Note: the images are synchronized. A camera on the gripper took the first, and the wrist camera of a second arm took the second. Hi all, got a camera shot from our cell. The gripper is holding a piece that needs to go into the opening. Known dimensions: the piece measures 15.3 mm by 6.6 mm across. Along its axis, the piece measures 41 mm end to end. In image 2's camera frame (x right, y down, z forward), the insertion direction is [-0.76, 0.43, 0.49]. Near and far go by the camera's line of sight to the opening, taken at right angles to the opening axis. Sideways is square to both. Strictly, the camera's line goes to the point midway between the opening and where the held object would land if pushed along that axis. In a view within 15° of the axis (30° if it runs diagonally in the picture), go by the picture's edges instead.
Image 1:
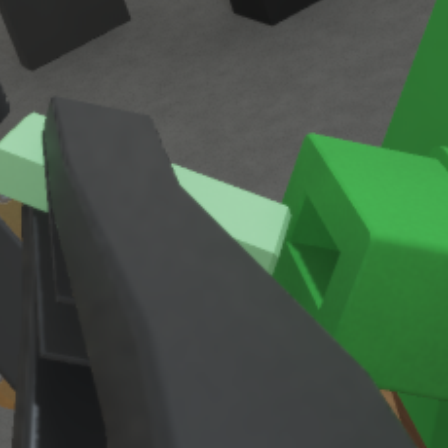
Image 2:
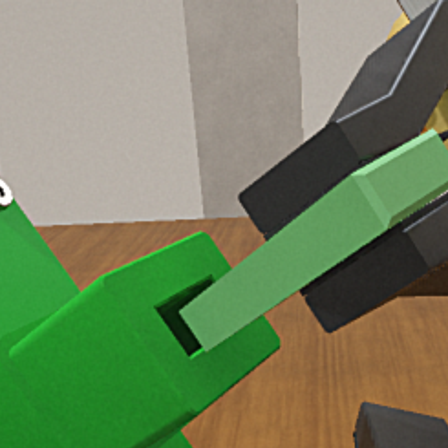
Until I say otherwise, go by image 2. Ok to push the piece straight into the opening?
Not yet. Tilt the piece's tail end 21.9° farther from the camera, pivoting on its tip. Move the piece 2 mm up in the image. Then slide it straight in.
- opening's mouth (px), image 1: (311, 246)
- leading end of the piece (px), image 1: (279, 251)
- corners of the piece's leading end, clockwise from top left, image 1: (291, 215), (278, 257), (266, 289), (280, 245)
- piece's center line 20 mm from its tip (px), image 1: (143, 199)
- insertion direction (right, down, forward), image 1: [0.97, 0.21, 0.12]
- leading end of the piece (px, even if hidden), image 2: (227, 310)
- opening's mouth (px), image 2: (201, 314)
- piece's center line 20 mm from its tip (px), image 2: (304, 253)
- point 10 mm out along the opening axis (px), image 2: (250, 279)
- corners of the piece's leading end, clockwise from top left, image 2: (183, 315), (249, 275), (269, 304), (204, 346)
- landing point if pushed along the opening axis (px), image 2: (207, 323)
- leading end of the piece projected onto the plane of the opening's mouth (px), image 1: (307, 256)
